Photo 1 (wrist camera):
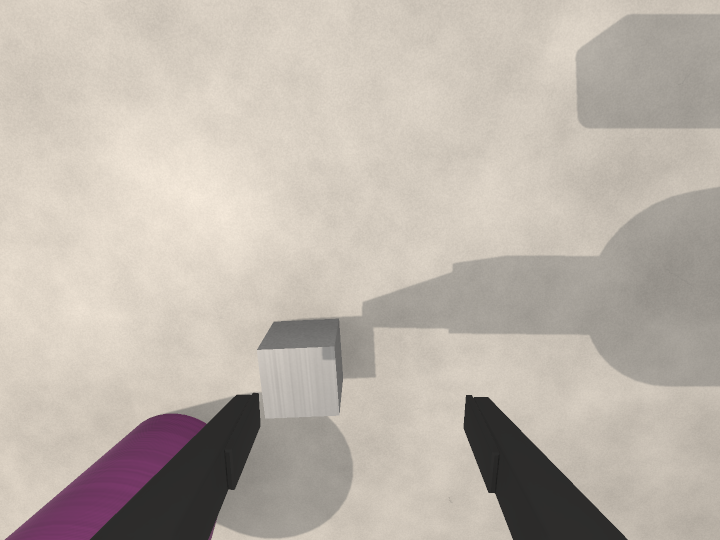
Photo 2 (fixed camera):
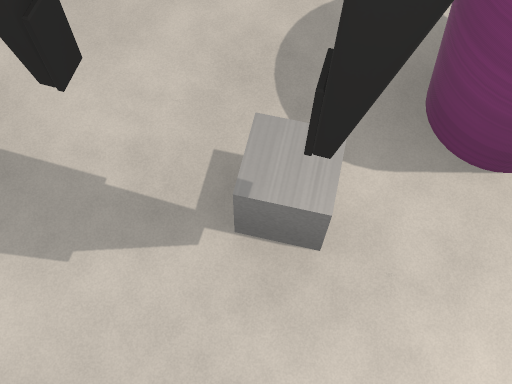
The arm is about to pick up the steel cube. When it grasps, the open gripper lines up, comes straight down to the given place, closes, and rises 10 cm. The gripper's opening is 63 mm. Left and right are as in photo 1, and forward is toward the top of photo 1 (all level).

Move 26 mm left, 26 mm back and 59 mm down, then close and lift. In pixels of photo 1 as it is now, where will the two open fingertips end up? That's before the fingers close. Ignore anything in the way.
(240, 385) and (375, 386)

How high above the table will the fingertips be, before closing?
14 mm

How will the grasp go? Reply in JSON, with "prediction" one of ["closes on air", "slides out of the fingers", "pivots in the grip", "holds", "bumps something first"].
{"prediction": "holds"}
